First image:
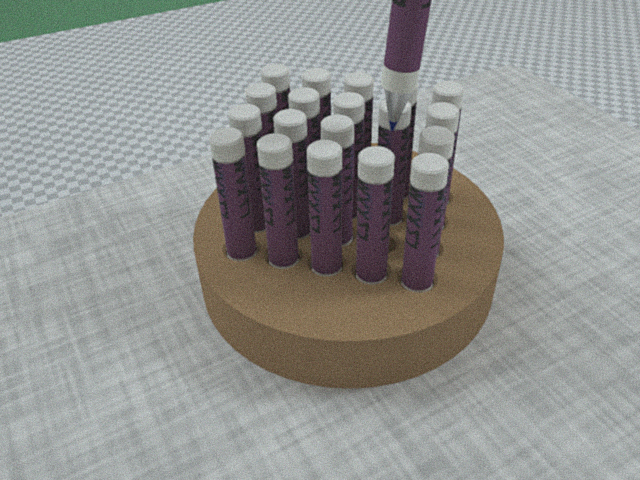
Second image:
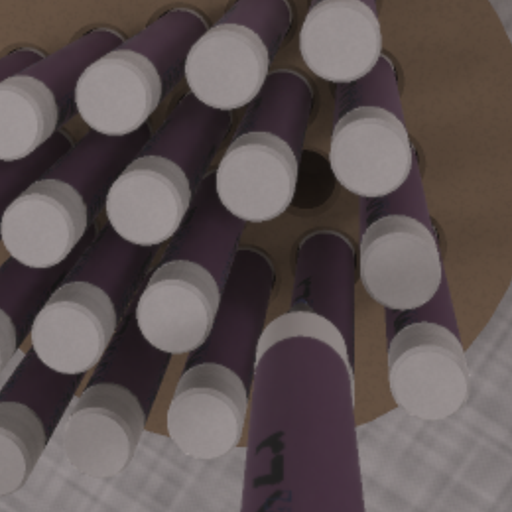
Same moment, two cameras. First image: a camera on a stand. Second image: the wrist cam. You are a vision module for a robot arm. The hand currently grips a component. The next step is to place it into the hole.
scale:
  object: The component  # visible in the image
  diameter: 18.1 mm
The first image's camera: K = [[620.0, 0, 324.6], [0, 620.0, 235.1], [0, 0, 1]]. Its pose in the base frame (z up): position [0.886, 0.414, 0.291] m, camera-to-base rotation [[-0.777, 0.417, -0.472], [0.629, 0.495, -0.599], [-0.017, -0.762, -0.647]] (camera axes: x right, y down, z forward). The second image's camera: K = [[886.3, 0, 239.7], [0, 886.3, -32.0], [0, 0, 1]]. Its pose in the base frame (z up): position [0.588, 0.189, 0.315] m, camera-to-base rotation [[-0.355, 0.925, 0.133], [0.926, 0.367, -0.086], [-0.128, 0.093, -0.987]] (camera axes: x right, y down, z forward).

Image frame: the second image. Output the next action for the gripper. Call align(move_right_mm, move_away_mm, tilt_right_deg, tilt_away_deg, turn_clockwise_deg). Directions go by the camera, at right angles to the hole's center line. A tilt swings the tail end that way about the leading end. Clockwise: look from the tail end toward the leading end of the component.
align(-3.9, -0.6, -3, 4, 0)
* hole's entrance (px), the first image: [380, 241]
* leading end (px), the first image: [392, 130]
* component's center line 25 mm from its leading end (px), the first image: [398, 86]
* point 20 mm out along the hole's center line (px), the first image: [381, 215]
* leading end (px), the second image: [301, 302]
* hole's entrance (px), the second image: [304, 181]
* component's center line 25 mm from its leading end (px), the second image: [301, 354]
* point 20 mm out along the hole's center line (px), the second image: [300, 203]
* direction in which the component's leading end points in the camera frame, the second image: [0.07, -0.04, 1.00]
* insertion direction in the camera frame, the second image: [0.13, -0.09, 0.99]
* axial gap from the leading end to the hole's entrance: 79.9 mm
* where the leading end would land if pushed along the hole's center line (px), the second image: [316, 185]
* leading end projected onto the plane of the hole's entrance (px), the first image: [385, 244]

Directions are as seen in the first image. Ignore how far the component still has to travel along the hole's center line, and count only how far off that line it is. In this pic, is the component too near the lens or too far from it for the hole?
Too near

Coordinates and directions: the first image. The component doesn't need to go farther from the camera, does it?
Yes, it does.
